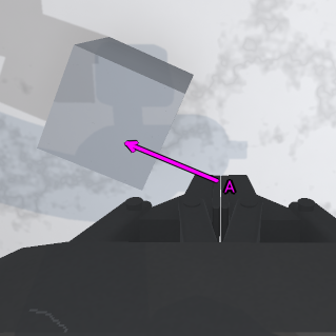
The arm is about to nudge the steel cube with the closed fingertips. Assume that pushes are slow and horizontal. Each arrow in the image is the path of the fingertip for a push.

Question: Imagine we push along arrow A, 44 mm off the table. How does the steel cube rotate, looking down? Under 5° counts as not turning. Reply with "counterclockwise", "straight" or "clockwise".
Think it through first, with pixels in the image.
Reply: The push goes from [216, 180] to [127, 143].
In the image, it goes mostly left.
The center of mass is at [124, 107]. Projected to the push's height, it's at [119, 112].
The push's line passes below the center of mass.
Pushing left, below the center of mass, turns it clockwise.
Answer: clockwise
